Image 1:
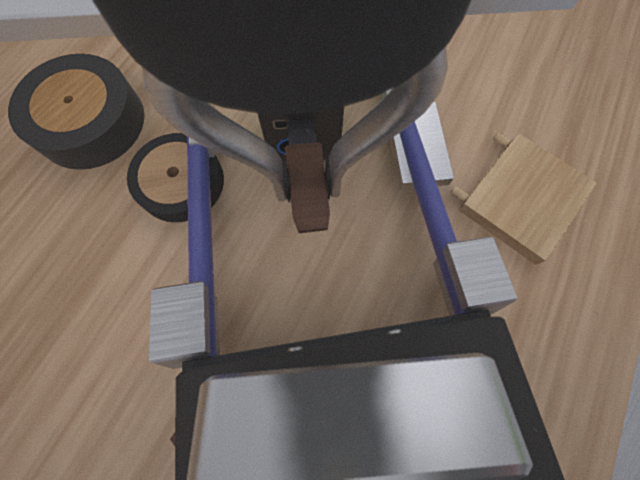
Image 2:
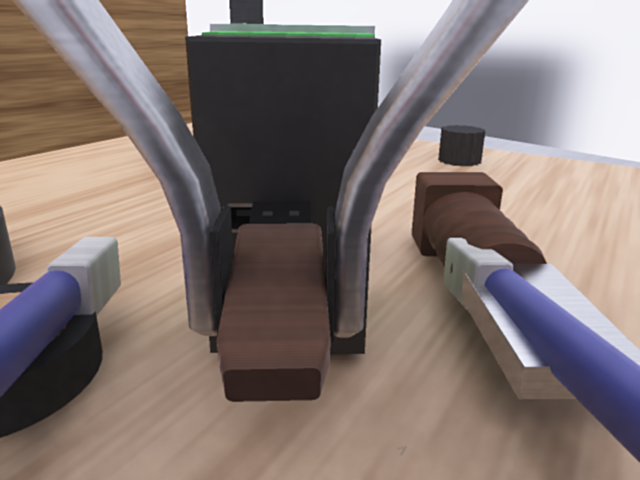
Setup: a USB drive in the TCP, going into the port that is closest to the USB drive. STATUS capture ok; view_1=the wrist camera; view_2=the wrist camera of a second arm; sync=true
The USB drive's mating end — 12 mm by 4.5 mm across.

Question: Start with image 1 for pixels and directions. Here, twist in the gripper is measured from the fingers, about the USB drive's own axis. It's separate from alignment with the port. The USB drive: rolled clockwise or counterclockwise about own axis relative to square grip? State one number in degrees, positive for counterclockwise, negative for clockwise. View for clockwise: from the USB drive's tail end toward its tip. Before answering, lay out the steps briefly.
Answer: Across its tip, its midline runs from [286, 122] to [313, 120]
Square in the fingers, that would run from [286, 122] to [313, 120]
So it's rolled about 0°
Answer: 0

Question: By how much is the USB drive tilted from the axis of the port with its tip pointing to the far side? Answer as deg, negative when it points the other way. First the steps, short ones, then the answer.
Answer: If it were straight, the USB drive would be seen about 55° from end-on
It's seen about 62° from end-on
Its tail end leans 62 - 55 = 7° to the far side, so its tip points to the near side
Answer: -7

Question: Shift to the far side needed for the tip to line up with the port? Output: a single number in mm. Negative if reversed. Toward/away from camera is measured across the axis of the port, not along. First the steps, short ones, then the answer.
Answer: Image 1: tip at [300, 121], port at [289, 123]
Image 2: tip at [281, 210], port at [258, 218]
Let g be the gap along the axis, d the offset away from image 1's camera, and s the offset to the right in image 1
s ≈ 4.9 mm
In image 1 it looks -0.8 mm out along the axis: 0.82 g + 0.57 d - 0.01 s = -0.8
In image 2 it looks -3.1 mm out along the axis: 0.37 g + 0.89 d - 0.26 s = -3.1
Solving: g = 0.7 mm, d = -2.4 mm
Answer: 2.4
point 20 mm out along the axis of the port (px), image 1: [291, 163]
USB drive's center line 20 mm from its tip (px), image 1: [305, 164]
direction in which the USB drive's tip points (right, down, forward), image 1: [-0.12, -0.97, 0.19]
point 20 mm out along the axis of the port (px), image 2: [246, 257]
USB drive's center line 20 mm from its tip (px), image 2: [279, 261]
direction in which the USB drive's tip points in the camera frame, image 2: [-0.04, -0.49, 0.87]
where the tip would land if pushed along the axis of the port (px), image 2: [282, 209]
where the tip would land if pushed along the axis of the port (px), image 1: [300, 120]

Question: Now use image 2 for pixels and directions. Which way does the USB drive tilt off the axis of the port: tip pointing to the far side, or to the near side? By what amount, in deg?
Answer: 7° to the near side

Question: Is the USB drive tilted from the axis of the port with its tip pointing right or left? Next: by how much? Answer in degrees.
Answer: 4° left

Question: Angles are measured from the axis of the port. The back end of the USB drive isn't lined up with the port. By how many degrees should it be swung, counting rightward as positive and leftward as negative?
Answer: -4°
